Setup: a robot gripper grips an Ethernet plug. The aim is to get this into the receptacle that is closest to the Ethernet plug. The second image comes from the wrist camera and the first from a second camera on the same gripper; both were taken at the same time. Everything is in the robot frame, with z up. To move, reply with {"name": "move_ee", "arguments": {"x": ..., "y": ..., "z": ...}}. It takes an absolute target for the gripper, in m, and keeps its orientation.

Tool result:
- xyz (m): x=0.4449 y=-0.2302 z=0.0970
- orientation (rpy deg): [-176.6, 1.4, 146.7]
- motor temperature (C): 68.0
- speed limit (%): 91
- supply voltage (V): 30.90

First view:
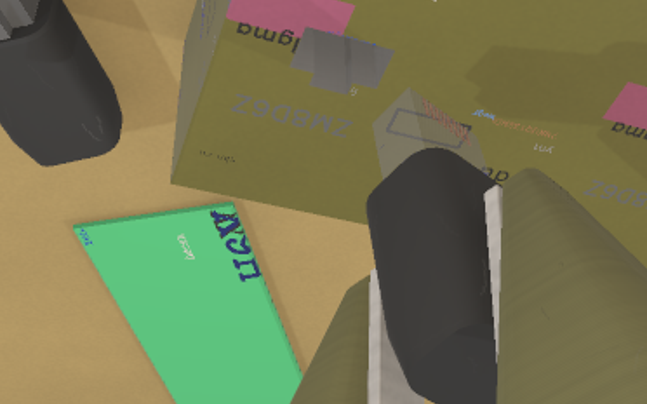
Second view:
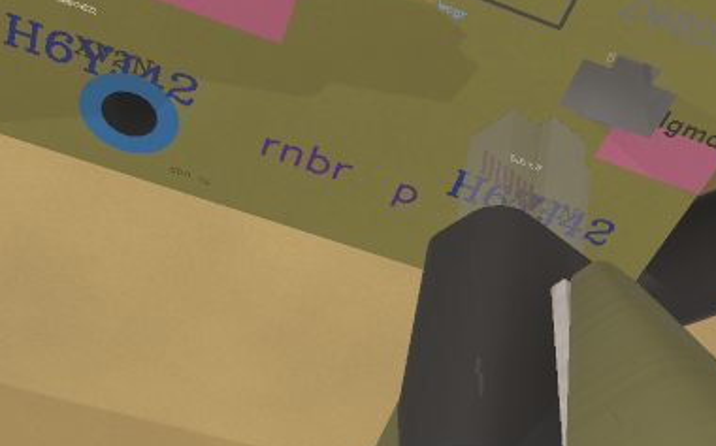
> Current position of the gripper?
x=0.4449 y=-0.2302 z=0.0970
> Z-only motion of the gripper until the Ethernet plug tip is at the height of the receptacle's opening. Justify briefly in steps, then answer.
Now at x=0.4449 y=-0.2302 z=0.0970
Move by x=0.0000 y=0.0000 z=-0.0118
x: 0.4449 + 0.0000 = 0.4449
y: -0.2302 + 0.0000 = -0.2302
z: 0.0970 - 0.0118 = 0.0852
Answer: {"name": "move_ee", "arguments": {"x": 0.4449, "y": -0.2302, "z": 0.0852}}
